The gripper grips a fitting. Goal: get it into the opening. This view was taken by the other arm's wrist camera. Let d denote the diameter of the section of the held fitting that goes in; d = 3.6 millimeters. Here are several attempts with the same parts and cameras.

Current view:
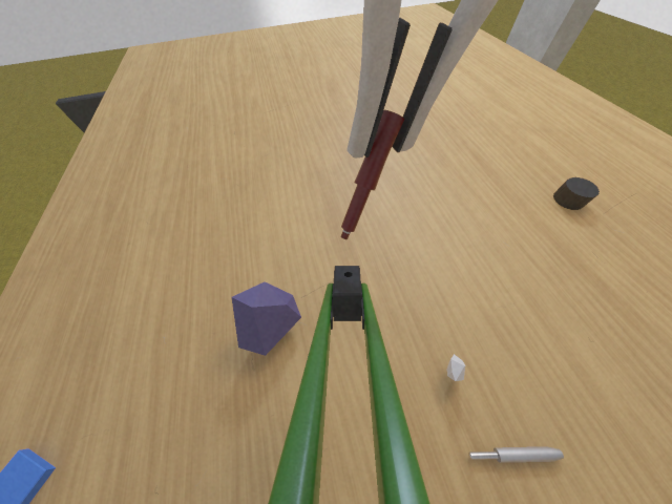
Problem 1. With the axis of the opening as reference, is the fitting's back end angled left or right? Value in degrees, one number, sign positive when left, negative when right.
-21
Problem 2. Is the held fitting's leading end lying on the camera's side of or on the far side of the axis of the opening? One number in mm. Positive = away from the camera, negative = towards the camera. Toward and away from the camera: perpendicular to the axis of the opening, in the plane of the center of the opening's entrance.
5

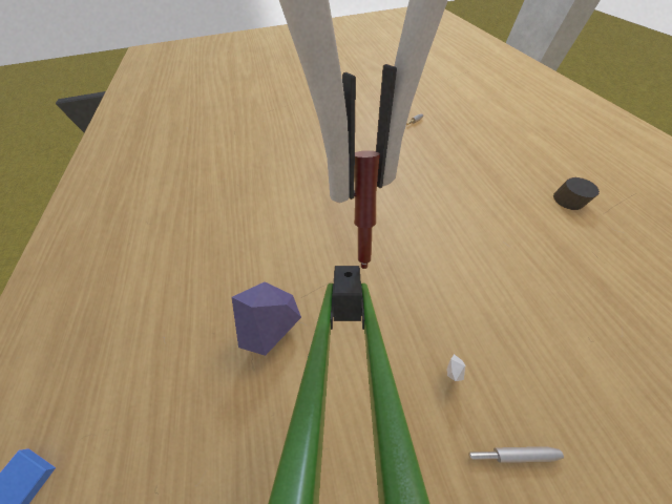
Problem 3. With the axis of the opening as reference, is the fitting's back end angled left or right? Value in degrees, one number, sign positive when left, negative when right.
1
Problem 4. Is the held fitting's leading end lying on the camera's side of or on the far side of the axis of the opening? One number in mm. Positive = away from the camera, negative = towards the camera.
5

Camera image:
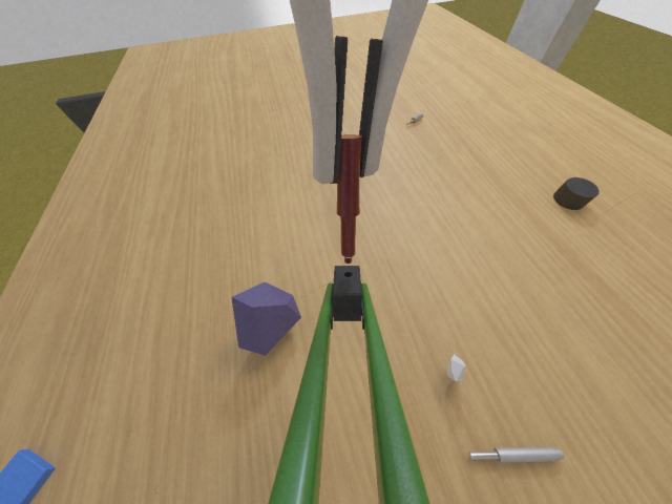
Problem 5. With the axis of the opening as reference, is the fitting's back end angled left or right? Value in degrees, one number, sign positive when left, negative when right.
0
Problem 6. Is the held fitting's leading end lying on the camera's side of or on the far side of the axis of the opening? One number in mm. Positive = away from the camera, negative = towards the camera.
0

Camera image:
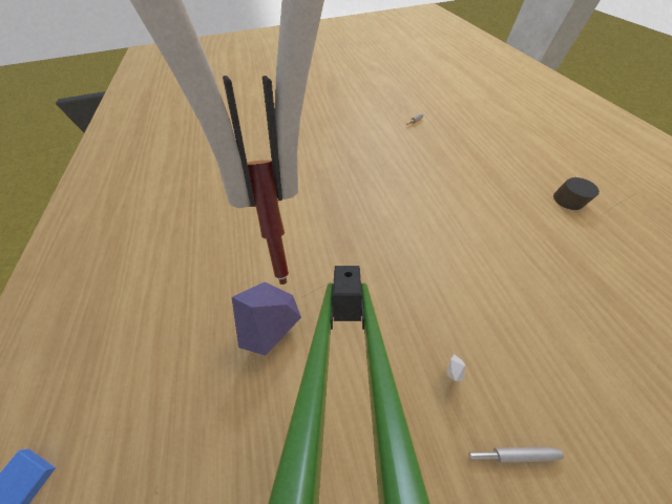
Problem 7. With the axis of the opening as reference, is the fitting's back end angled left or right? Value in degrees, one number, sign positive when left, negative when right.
1
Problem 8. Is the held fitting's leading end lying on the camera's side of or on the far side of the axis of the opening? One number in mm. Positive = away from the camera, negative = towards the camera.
-1

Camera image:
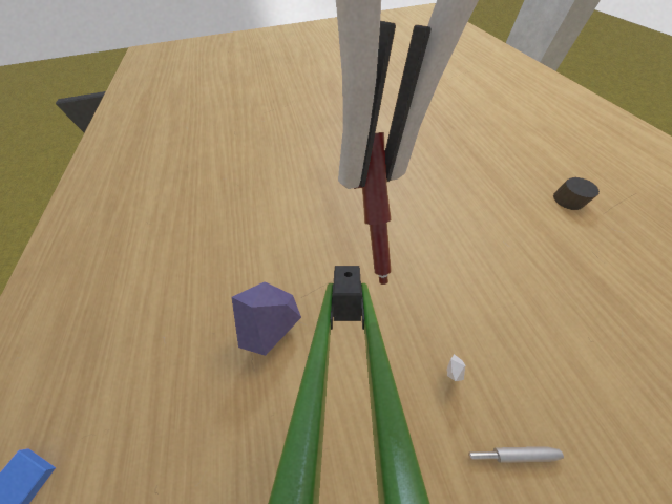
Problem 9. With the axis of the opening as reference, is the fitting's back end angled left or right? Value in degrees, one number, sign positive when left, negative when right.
9
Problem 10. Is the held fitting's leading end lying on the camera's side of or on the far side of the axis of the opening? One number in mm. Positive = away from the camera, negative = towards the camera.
-17

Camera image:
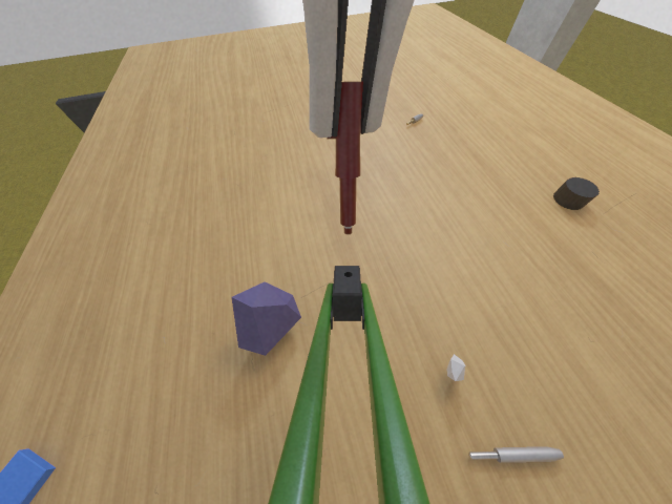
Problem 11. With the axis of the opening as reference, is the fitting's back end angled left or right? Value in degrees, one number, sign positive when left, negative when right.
0
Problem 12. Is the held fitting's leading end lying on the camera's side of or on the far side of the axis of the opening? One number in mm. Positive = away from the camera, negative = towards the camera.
0
